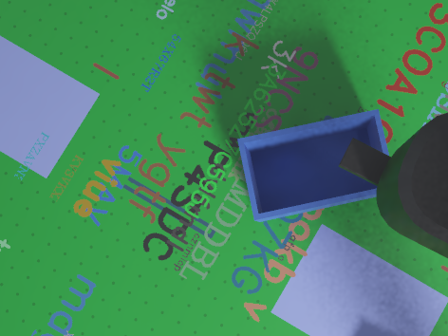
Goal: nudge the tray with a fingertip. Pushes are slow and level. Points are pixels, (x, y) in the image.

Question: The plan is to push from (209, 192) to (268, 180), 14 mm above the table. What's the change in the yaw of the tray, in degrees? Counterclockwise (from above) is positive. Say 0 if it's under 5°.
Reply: 0
